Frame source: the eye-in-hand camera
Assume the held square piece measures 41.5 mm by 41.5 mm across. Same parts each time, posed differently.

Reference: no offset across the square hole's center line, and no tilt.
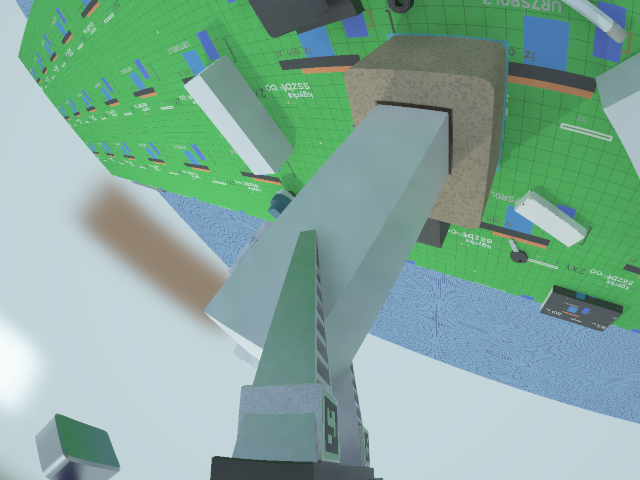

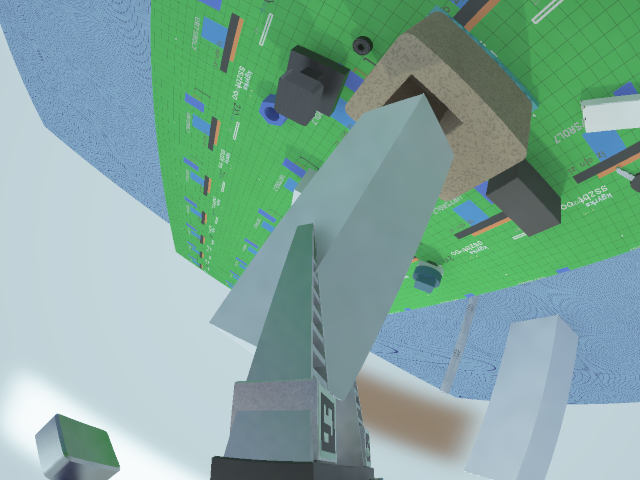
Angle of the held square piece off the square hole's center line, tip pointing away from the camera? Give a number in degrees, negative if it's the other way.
-1
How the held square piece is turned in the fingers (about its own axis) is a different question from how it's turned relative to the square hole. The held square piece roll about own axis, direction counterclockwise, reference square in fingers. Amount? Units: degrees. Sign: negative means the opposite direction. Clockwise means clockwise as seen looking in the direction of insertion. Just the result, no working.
22
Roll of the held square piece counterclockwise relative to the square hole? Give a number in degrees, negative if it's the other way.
-24
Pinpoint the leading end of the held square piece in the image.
[409, 133]
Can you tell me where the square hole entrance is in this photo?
[416, 117]

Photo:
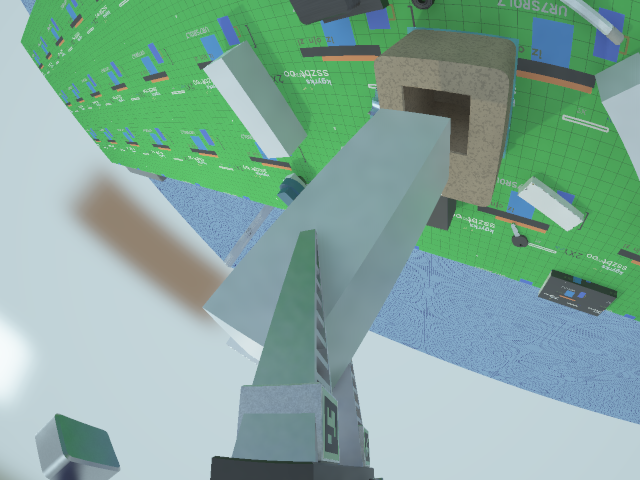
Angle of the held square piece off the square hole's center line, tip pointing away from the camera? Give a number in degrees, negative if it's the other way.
1
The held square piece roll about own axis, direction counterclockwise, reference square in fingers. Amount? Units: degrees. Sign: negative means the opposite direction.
-1
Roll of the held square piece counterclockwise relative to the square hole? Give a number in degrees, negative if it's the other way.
1
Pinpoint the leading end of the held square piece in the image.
[416, 143]
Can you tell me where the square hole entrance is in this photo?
[436, 120]

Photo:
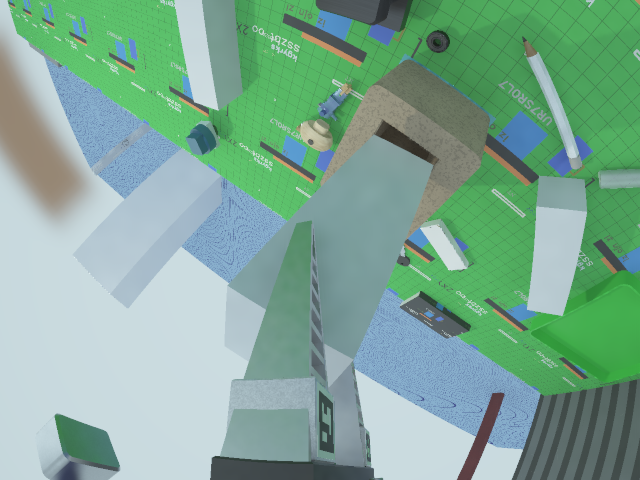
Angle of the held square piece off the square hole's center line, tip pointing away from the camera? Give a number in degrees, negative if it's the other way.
11
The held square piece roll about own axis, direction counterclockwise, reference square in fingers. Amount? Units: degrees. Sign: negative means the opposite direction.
-26
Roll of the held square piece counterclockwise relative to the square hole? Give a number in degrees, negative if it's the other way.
9
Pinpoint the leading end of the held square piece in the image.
[391, 175]
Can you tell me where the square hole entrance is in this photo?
[395, 162]

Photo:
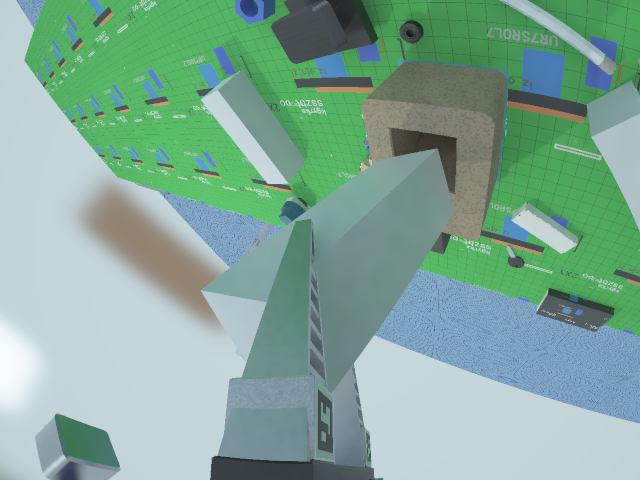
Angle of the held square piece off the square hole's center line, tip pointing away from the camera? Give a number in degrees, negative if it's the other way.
16
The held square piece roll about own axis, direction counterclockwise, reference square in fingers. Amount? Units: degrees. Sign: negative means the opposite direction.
21
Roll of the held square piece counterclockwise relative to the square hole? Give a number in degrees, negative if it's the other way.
21
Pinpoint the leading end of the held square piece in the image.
[416, 184]
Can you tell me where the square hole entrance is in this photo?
[423, 161]

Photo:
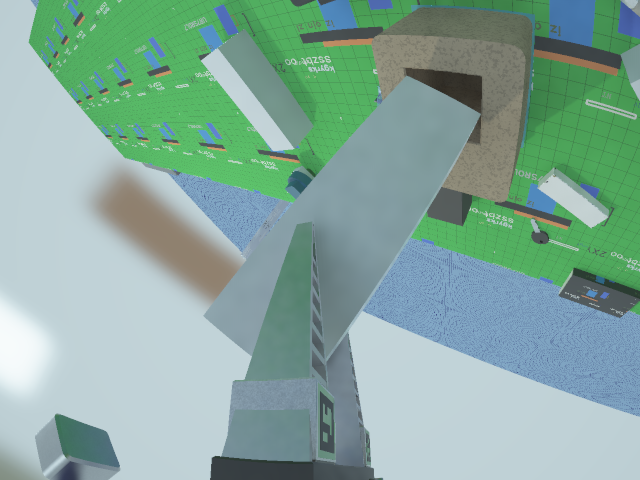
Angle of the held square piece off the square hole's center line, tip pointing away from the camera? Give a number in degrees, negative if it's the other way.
-7
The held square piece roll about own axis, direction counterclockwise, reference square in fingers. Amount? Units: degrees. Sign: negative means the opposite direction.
-21
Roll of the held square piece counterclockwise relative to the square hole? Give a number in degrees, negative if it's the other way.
-21
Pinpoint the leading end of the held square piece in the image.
[433, 121]
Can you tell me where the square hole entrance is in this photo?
[444, 106]

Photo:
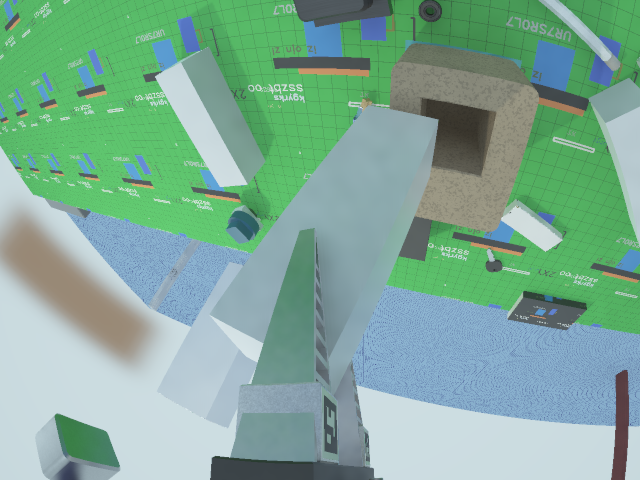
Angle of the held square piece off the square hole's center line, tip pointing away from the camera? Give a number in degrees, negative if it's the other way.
-7
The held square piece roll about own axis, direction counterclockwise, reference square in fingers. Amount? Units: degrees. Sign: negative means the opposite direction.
-9
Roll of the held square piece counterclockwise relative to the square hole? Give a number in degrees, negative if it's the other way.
-1
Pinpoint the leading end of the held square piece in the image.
[400, 141]
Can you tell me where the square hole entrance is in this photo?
[453, 138]
